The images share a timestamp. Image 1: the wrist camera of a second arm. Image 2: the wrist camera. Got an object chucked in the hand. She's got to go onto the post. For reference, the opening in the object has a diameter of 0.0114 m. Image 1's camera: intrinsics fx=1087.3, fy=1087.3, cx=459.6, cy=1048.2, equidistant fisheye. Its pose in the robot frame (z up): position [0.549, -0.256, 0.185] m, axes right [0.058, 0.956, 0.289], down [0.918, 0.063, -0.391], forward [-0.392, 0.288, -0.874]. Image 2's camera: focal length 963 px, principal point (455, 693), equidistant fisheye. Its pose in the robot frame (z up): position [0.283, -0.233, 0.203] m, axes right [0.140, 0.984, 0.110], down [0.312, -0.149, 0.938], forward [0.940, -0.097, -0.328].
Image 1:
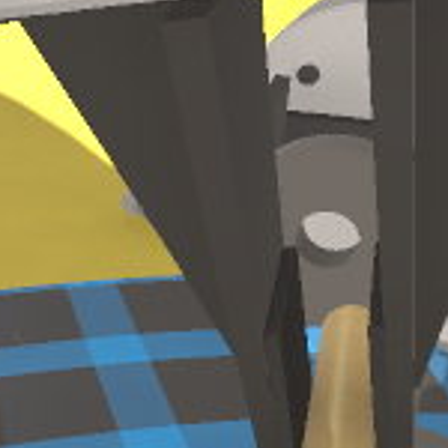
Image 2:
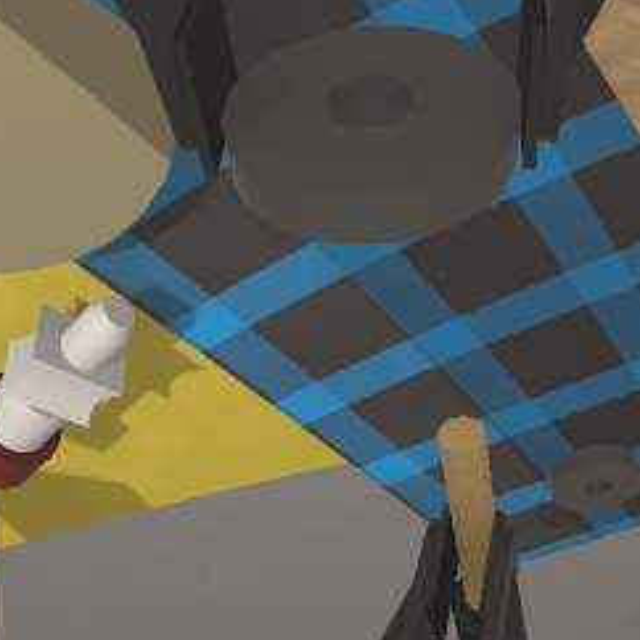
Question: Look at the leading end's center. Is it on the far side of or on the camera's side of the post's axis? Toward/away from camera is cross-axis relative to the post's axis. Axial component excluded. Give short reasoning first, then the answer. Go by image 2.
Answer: Image 2: leading end at (374, 150), post at (461, 434)
Image 1: leading end at (326, 239), post at (351, 331)
Let g be the gap along the axis, d the offset away from image 2's camera, and s the offset to the right in image 2
s ≈ -5.3 mm
In image 2 it looks 38.7 mm out along the axis: 0.67 g + 0.75 d + 0.02 s = 38.7
In image 1 it looks 16.8 mm out along the axis: 0.36 g - 0.92 d - 0.17 s = 16.8
Solving: g = 53.7 mm, d = 3.7 mm
=> Far side

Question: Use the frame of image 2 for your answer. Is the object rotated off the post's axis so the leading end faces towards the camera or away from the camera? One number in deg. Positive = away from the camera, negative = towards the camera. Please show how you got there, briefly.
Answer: Leading end at (374, 150)
10 mm back along its center line: (369, 89)
If it were straight, that would be at (361, 84)
The difference has a component of 4.9 px towards the camera
At about 3.55 px/mm, that's 4.9 / 3.55 = 1.4 mm
Its tail end leans asin(1.4 / 10) = 8° that way, so its leading end points away from the camera
=> 8

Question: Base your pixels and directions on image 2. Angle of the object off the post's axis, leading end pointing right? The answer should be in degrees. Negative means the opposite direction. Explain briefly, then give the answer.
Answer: Leading end at (374, 150)
10 mm back along its center line: (369, 89)
If it were straight, that would be at (361, 84)
The difference has a component of 7.2 px right
At about 8.36 px/mm, that's 7.2 / 8.36 = 0.9 mm
Its tail end leans asin(0.9 / 10) = 5° that way, so its leading end points left
=> -5

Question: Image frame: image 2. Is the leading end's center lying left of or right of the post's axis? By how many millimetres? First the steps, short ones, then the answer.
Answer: Leading end at (374, 150), post at (461, 434)
Gap along the axis ≈ 53.9 mm
Pushed straight on, it lands at (426, 422)
Its miss has a component of 32.1 px left
Scale that way ≈ 6.03 px/mm
Offset = 32.1 / 6.03 = 5.3 mm
=> Left, 5.3 mm
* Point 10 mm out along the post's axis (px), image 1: (354, 307)
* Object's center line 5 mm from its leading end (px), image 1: (331, 229)
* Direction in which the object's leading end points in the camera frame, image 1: [-0.08, 0.90, -0.42]
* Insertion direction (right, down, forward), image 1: [0.04, 0.86, -0.51]
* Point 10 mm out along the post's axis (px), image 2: (455, 392)
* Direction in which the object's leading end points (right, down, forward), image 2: [0.00, 0.32, 0.95]
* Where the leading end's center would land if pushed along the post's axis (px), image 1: (305, 347)

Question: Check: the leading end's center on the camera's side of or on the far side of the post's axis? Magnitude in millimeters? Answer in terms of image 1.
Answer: Far side, 3.2 mm
